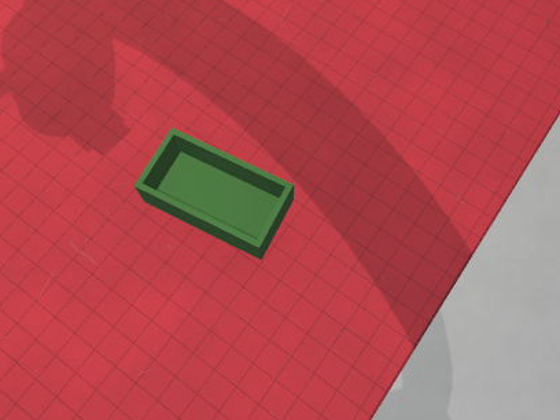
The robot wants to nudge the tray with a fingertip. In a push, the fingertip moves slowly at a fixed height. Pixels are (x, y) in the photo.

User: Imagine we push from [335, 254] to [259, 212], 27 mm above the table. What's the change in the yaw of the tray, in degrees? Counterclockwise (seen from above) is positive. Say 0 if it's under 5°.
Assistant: 0
